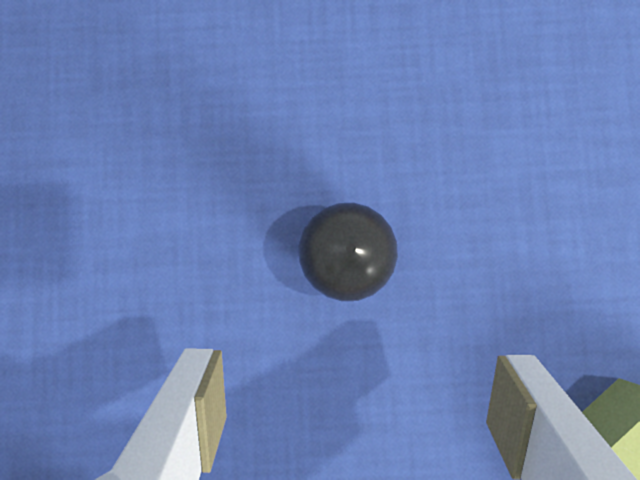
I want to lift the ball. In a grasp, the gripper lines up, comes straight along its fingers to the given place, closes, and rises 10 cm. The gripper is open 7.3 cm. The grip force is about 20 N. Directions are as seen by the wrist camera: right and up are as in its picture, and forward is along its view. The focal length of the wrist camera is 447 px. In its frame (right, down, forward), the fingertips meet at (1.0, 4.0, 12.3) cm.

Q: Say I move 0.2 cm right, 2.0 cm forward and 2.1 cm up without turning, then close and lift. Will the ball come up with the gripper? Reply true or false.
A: false

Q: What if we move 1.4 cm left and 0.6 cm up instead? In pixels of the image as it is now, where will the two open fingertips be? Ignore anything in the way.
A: (172, 361) and (438, 366)

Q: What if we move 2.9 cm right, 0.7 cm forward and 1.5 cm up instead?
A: (330, 326) and (582, 330)

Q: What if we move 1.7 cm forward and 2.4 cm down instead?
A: (236, 443) and (469, 448)

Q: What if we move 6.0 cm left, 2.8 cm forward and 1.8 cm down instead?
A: (64, 410) and (281, 414)

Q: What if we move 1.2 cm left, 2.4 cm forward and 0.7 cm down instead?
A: (202, 383) and (425, 387)
